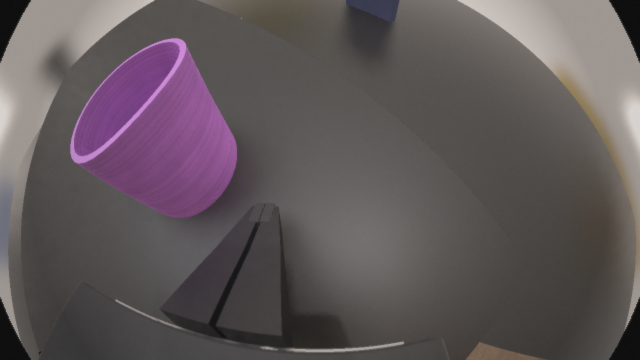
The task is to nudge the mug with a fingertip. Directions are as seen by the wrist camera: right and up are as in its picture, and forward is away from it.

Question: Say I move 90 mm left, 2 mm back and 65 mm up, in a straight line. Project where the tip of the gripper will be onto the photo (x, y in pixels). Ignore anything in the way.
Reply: (150, 116)

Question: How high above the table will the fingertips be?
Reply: 42 mm

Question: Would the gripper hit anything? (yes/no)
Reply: yes

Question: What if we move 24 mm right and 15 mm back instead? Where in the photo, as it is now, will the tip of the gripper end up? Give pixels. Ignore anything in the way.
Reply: (310, 223)

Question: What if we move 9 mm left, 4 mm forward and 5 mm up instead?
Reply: (254, 207)
